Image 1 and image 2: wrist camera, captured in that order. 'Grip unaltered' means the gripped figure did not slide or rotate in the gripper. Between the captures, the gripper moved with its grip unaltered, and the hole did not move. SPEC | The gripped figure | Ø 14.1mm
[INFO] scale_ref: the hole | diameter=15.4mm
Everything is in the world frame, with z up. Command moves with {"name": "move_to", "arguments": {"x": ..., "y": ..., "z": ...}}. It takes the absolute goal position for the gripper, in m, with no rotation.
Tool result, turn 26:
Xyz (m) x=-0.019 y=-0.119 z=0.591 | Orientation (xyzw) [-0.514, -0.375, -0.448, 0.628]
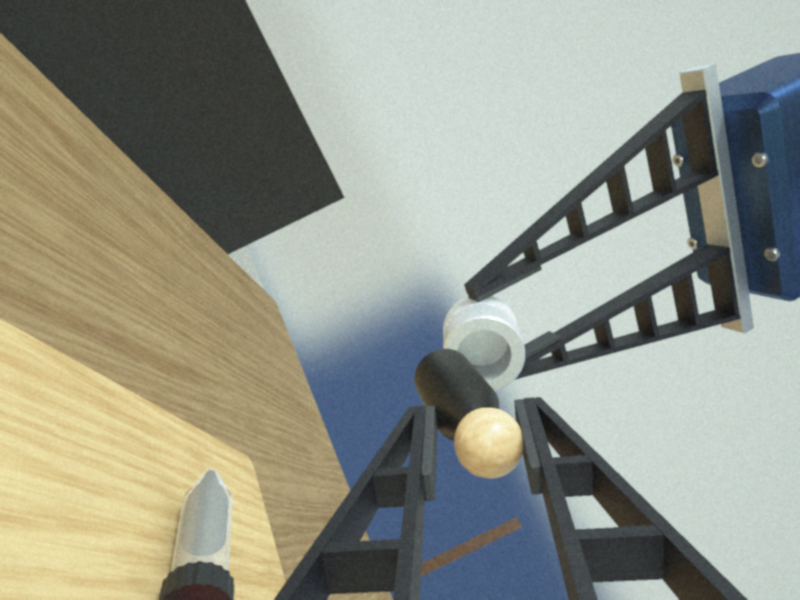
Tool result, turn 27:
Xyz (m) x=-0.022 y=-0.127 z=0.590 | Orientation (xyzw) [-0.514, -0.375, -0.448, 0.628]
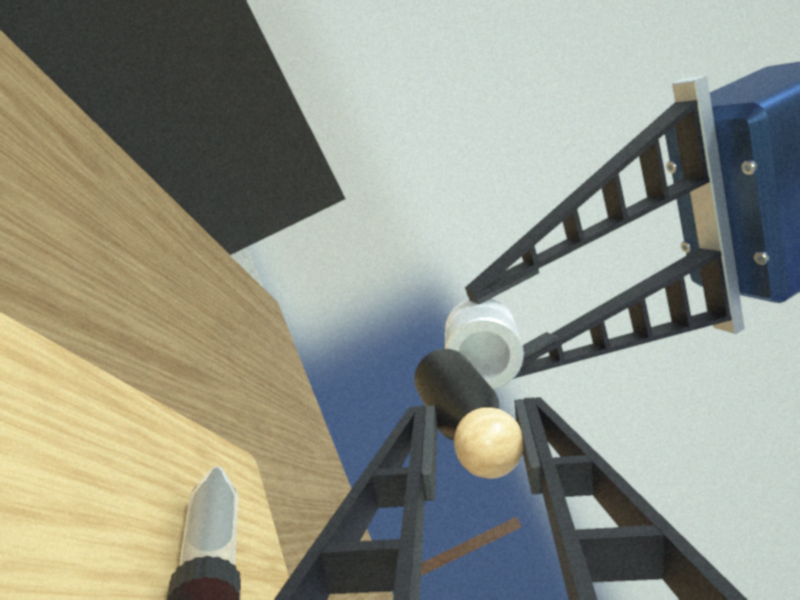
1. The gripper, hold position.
{"name": "move_to", "arguments": {"x": -0.022, "y": -0.127, "z": 0.590}}
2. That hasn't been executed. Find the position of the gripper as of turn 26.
x=-0.019 y=-0.119 z=0.591
